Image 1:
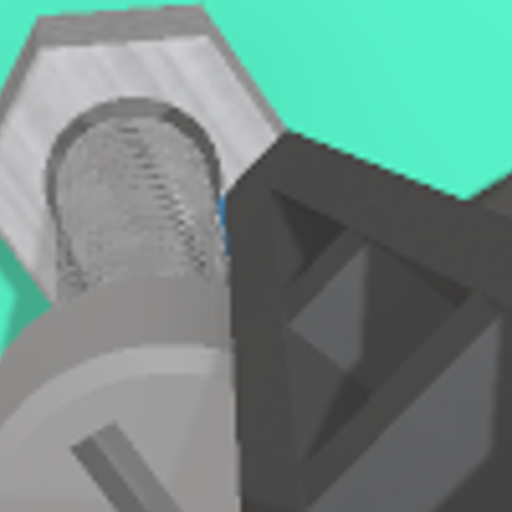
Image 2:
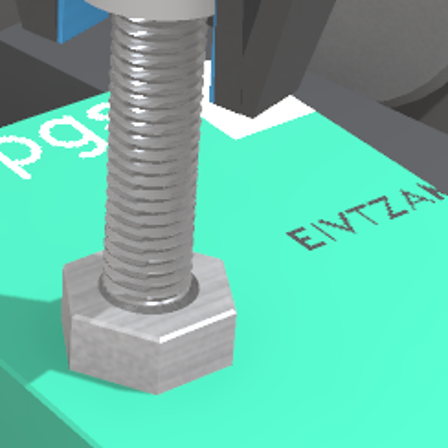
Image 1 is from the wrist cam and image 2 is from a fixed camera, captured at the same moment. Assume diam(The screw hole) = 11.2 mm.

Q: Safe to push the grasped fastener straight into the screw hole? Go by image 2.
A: Yes. It's lined up and straight, so slide it straight in.

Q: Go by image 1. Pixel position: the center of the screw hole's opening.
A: [132, 181]

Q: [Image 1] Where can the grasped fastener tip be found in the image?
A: [132, 185]

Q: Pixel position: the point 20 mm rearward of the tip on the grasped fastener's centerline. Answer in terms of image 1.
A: [145, 312]

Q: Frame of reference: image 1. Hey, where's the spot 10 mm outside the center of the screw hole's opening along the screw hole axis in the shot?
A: [139, 239]

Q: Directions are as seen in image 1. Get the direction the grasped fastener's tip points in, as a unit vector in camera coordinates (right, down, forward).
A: [0.02, -0.36, 0.93]

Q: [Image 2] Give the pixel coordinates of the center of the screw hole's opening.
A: [148, 285]

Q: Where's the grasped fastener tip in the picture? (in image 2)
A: [146, 284]

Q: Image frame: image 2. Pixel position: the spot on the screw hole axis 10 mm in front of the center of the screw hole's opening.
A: [153, 209]

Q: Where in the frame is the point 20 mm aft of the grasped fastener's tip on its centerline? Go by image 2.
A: [154, 127]

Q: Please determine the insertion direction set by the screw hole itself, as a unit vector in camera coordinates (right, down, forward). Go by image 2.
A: [0.01, 0.81, 0.58]

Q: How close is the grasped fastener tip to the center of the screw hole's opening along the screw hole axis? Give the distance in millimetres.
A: 0.2 mm

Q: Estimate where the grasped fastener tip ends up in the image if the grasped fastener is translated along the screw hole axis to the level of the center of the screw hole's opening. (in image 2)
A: [146, 285]

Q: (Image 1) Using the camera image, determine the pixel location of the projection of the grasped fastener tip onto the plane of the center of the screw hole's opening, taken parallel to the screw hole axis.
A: [132, 184]

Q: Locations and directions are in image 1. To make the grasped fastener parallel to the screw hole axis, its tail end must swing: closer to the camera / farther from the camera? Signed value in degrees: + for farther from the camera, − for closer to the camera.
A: 0
